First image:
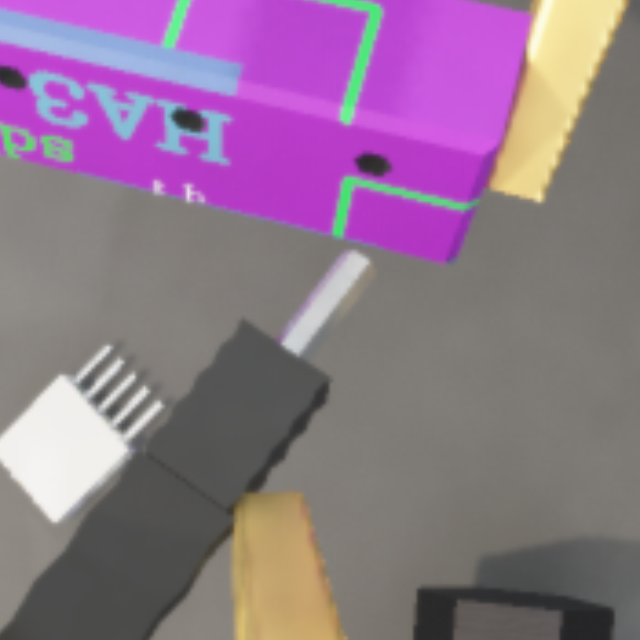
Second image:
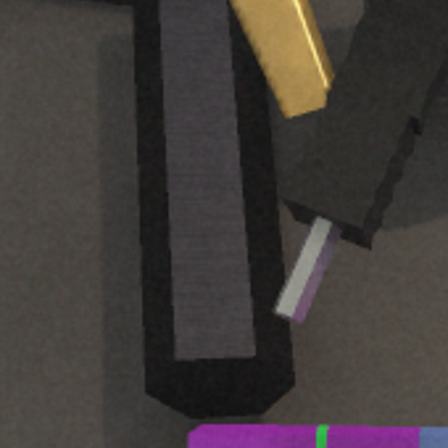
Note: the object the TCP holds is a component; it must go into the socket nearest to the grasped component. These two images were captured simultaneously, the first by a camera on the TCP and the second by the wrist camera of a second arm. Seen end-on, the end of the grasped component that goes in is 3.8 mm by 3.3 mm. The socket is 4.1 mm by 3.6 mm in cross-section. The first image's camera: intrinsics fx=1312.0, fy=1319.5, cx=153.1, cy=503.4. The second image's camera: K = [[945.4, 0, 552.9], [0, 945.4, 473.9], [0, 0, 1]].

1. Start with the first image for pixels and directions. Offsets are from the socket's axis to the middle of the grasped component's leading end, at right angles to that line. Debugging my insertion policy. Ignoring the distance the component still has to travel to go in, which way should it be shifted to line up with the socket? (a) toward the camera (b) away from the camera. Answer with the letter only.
b
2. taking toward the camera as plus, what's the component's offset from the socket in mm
+3 mm
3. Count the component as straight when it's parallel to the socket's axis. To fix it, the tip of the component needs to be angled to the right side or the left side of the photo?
It needs to be angled to the left side.
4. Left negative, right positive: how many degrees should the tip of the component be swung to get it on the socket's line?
-21°
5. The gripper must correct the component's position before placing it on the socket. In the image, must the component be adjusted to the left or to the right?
To the left
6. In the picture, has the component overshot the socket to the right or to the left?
It has overshot to the right.
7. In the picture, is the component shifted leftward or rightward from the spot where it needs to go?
It's shifted rightward.
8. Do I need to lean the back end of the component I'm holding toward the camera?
Yes.
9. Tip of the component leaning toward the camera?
Yes
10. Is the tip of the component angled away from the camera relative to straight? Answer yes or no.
no
